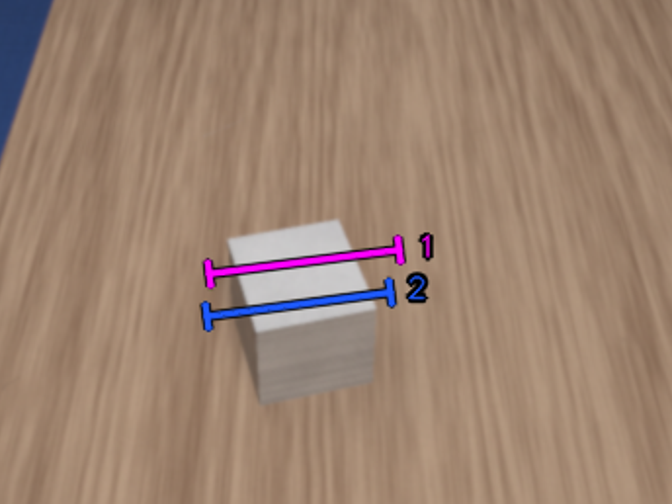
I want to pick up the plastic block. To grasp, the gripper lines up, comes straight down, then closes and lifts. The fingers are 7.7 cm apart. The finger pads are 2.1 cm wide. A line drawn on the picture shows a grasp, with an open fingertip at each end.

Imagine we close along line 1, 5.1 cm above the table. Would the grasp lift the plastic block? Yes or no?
No
